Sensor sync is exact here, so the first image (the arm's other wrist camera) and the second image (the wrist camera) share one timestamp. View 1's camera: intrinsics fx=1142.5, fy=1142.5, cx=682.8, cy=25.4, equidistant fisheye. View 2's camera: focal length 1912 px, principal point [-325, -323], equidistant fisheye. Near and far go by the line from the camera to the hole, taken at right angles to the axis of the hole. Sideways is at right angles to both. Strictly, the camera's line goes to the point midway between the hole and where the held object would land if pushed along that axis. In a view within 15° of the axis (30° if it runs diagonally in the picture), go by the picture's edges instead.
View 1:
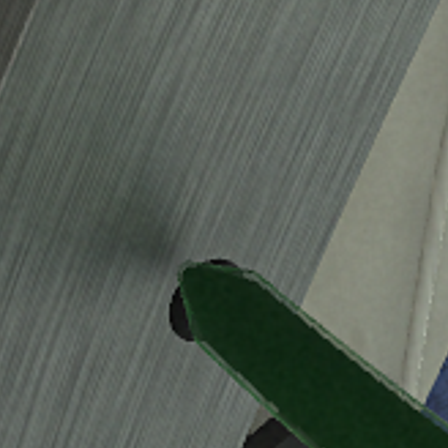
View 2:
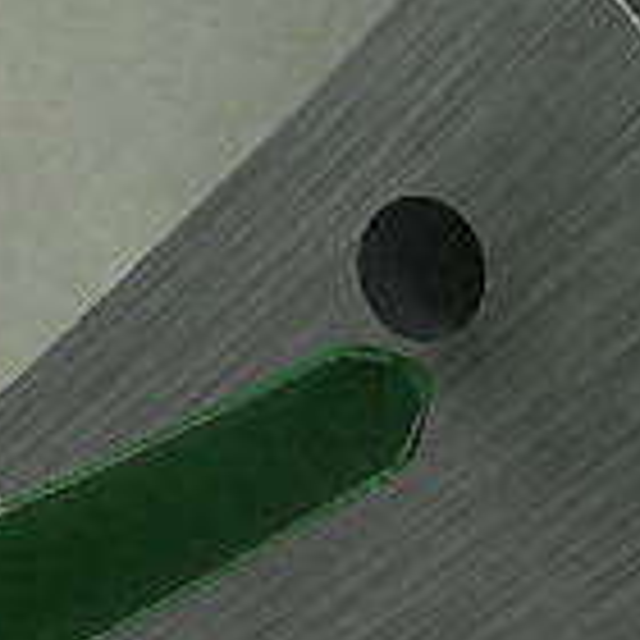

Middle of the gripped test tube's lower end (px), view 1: [186, 271]
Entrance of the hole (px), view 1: [207, 301]
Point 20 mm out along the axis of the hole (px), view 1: [307, 382]
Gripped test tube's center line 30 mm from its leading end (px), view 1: [341, 406]
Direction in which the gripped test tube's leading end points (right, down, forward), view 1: [-0.79, -0.33, 0.52]
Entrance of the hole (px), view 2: [420, 269]
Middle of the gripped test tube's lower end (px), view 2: [422, 377]
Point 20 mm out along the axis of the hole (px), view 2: [273, 329]
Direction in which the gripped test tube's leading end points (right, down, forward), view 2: [0.77, 0.01, 0.63]
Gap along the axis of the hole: 1.9 mm
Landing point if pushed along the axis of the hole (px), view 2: [435, 371]
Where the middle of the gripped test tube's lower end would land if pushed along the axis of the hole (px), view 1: [177, 263]

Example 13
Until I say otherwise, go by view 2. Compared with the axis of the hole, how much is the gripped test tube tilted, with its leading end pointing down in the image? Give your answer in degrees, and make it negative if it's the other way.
-2

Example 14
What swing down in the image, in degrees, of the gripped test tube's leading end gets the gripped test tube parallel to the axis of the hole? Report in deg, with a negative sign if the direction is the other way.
+2

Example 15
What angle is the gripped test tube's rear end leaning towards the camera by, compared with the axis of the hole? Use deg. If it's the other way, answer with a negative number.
+1

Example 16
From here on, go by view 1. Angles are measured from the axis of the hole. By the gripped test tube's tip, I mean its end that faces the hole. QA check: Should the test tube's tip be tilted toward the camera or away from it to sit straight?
The tip should be tilted 2° toward the camera.

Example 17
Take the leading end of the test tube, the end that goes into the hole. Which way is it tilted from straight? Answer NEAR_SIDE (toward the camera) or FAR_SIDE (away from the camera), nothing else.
FAR_SIDE
